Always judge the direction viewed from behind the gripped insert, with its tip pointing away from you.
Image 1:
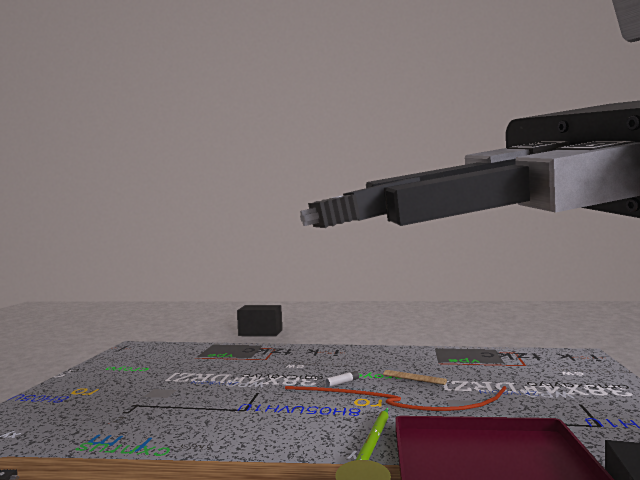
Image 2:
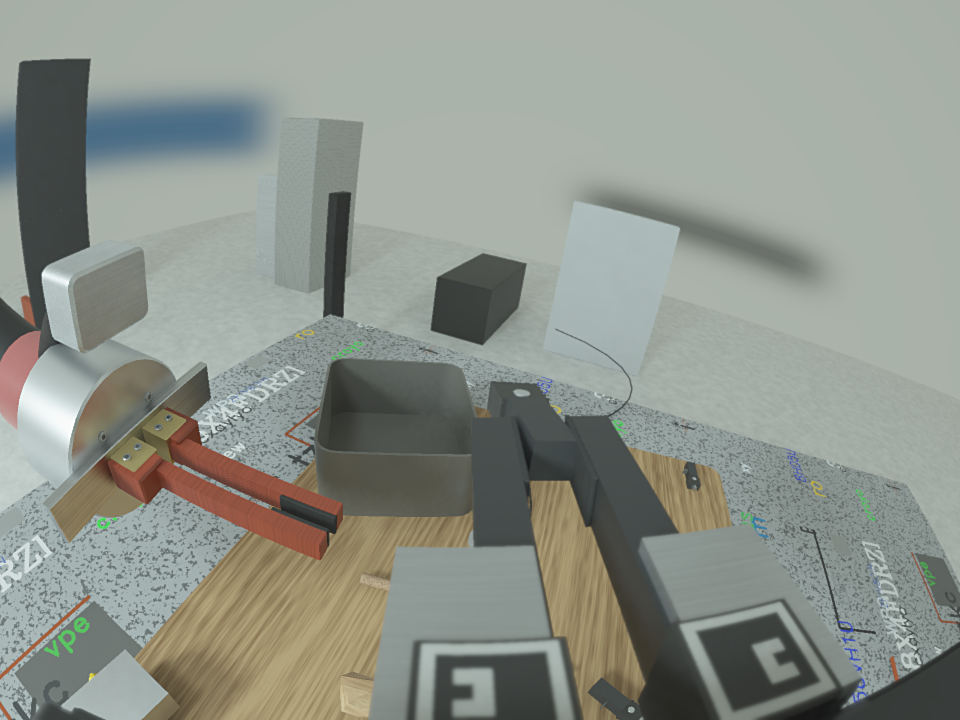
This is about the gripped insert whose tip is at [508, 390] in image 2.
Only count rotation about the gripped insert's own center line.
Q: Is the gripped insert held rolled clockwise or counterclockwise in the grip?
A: Clockwise
